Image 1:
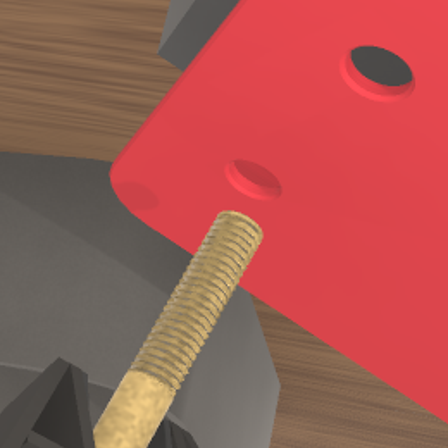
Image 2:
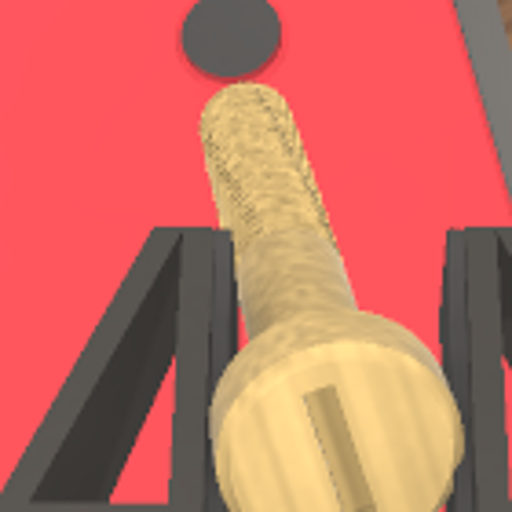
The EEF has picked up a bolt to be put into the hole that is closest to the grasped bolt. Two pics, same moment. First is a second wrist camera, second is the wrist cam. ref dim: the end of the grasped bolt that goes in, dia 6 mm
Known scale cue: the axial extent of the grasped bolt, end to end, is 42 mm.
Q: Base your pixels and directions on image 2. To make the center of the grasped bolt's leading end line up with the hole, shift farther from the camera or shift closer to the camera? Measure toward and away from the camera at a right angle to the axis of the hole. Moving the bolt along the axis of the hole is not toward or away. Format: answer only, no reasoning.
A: closer
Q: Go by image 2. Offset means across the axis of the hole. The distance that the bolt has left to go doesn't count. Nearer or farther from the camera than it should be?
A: farther
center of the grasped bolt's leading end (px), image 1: (240,225)
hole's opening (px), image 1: (252,180)
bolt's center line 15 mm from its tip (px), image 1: (181,330)
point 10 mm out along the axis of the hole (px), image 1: (216,245)
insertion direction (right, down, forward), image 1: [0.48, -0.80, 0.35]
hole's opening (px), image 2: (232,38)
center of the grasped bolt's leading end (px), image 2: (245,124)
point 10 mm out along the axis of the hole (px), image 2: (247,93)
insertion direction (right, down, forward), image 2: [-0.13, -0.36, 0.92]
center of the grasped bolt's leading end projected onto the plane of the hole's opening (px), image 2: (234,81)
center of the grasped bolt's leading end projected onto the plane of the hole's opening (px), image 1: (268,175)
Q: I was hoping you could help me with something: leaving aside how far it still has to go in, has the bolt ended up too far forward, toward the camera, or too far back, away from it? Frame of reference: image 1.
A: forward
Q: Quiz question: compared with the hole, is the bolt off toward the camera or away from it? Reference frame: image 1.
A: Toward it
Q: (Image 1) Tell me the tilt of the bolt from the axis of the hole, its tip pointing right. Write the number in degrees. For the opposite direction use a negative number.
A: 1
